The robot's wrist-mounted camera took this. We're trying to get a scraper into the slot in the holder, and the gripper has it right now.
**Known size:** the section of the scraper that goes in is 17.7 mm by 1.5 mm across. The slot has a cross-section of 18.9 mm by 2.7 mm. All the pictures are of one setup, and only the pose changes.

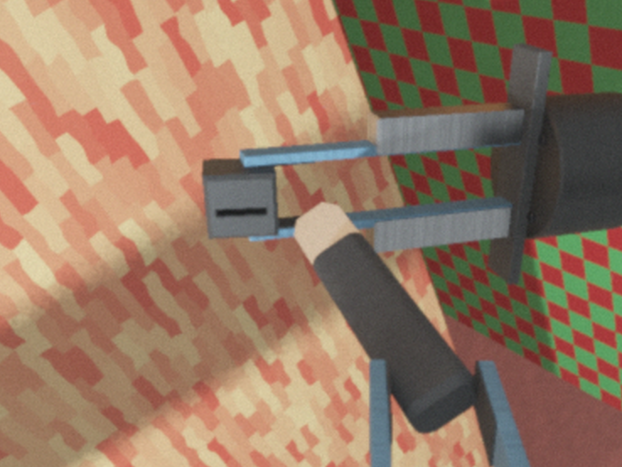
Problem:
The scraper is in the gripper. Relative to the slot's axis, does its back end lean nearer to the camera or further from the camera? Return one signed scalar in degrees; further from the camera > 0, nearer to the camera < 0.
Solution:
+6.2

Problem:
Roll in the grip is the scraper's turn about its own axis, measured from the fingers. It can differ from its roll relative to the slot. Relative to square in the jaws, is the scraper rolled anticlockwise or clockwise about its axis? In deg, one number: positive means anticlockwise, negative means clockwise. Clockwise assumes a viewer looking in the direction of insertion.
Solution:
+29.0

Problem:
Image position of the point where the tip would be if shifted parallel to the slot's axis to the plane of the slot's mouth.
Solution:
x=301, y=183

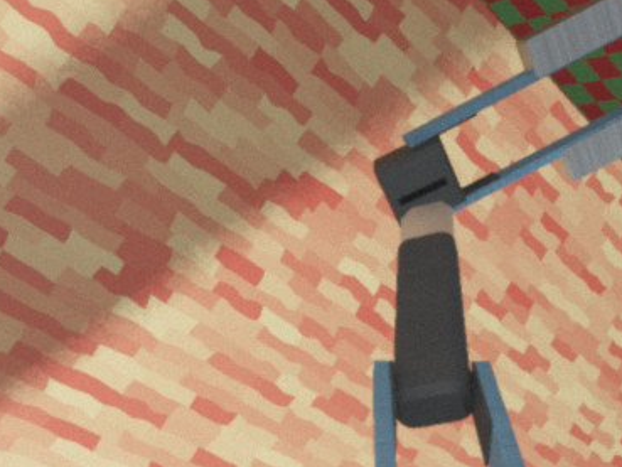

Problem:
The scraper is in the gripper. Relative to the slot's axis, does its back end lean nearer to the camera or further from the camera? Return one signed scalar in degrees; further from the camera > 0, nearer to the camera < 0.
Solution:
+8.1

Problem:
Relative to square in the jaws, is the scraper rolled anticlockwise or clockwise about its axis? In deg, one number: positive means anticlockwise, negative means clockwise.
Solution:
+17.0

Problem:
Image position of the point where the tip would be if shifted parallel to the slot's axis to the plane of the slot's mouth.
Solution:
x=422, y=191

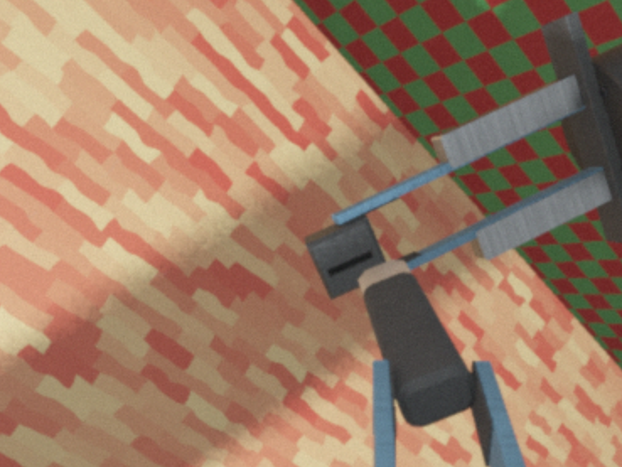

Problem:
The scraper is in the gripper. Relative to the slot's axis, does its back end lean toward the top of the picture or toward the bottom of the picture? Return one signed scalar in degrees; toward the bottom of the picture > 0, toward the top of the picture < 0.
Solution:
+6.0

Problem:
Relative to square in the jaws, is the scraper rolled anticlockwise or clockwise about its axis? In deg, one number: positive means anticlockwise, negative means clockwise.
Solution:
+22.0

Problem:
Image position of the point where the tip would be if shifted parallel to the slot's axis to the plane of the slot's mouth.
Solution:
x=370, y=253

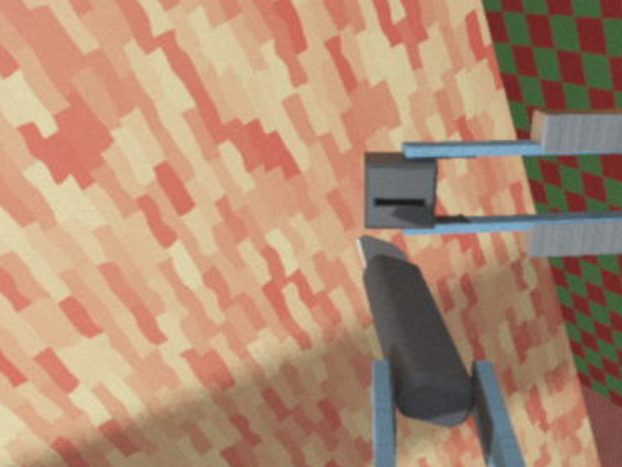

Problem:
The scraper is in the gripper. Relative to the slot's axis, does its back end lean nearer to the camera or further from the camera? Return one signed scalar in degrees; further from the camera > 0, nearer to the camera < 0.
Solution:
+3.2

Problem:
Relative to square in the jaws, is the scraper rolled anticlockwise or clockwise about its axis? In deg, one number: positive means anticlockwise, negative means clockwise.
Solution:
-19.4

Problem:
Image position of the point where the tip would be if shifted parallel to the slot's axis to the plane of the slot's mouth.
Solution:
x=377, y=224

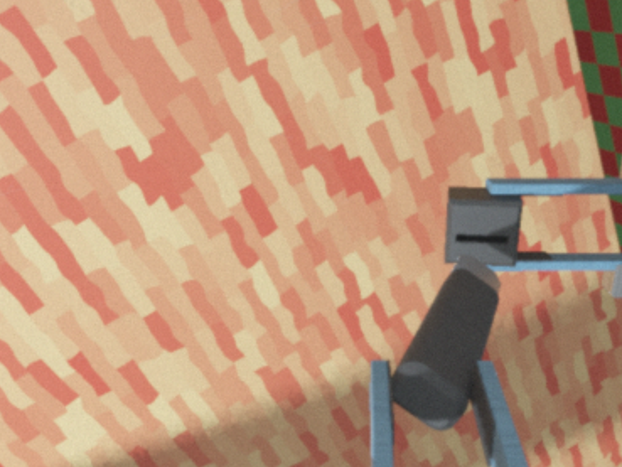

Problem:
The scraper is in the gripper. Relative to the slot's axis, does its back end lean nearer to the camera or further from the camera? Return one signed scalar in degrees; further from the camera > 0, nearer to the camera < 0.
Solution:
-3.8

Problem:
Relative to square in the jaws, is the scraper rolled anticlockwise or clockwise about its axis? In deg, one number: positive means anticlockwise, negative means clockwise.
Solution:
-31.2

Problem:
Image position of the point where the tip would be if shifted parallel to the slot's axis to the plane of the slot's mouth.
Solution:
x=481, y=253

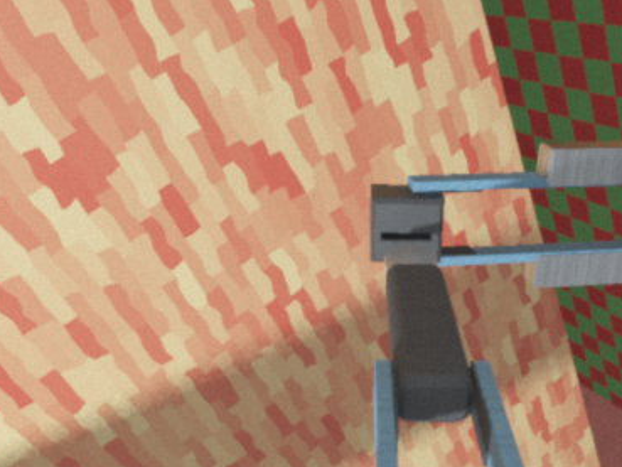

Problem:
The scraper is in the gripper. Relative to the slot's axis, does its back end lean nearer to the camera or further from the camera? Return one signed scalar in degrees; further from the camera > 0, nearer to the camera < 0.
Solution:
0.0

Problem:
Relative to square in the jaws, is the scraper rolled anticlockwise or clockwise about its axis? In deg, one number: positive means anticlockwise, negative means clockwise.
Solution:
0.0

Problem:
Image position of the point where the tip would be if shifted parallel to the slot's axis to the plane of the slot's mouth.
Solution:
x=406, y=237

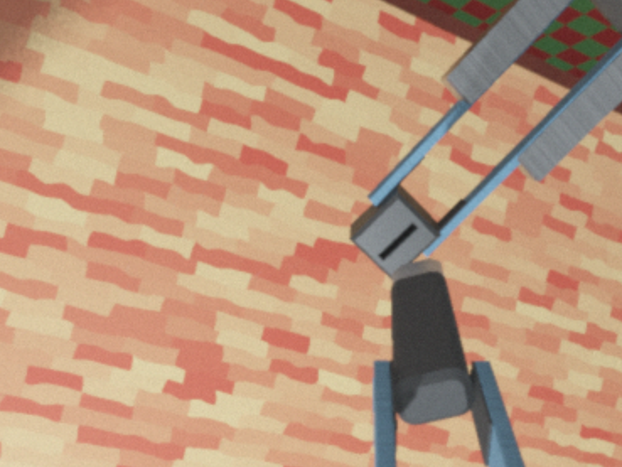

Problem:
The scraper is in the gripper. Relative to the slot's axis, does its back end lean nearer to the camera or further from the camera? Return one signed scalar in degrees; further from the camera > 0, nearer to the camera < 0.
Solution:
-2.3

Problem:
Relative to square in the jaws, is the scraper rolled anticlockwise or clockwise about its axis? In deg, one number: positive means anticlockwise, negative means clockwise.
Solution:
+15.6

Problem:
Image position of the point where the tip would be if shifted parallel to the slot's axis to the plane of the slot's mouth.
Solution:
x=411, y=240

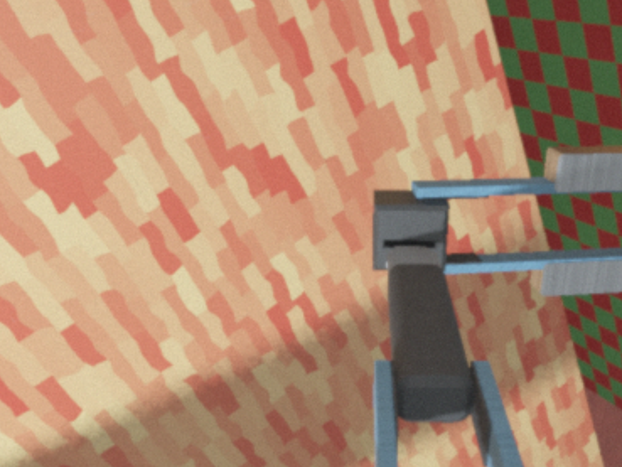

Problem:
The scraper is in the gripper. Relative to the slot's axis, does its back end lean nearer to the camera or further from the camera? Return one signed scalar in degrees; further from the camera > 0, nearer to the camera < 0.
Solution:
0.0

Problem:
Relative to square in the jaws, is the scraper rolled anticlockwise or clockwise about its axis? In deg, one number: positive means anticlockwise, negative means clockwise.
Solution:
0.0

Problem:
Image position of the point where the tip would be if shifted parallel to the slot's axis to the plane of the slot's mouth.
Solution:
x=410, y=244
